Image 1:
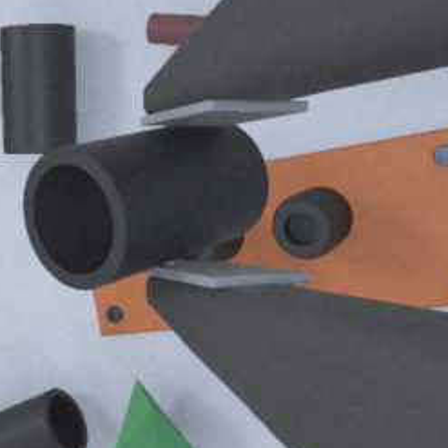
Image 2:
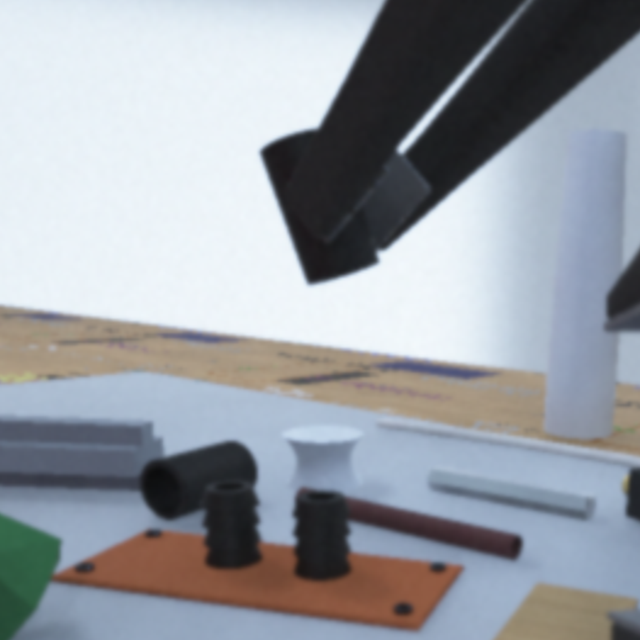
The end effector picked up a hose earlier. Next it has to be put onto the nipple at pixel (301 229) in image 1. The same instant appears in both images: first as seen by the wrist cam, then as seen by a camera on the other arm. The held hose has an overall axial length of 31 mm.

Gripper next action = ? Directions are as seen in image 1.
Tilt the hose's back end 19 deg to the right and 6 deg toward the top of the picture, pivoting on its leading end. Move the hose 2.2 mm to the right and 14.1 mm toward the bottom of the picture. Then push it straight on.
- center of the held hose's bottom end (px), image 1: [216, 179]
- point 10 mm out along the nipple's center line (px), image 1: [290, 235]
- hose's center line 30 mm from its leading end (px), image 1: [77, 218]
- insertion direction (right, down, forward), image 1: [0.49, -0.11, 0.86]
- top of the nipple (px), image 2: [320, 496]
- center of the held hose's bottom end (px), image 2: [344, 274]
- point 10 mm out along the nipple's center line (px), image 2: [319, 455]
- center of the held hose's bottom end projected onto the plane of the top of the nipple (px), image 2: [347, 481]
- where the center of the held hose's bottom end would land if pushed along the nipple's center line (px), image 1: [292, 159]
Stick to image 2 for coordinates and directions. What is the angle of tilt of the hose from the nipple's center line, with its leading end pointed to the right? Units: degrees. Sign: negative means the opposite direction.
+19
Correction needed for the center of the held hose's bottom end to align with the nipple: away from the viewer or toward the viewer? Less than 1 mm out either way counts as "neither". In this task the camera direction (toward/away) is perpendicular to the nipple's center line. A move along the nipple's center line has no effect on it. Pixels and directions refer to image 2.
toward
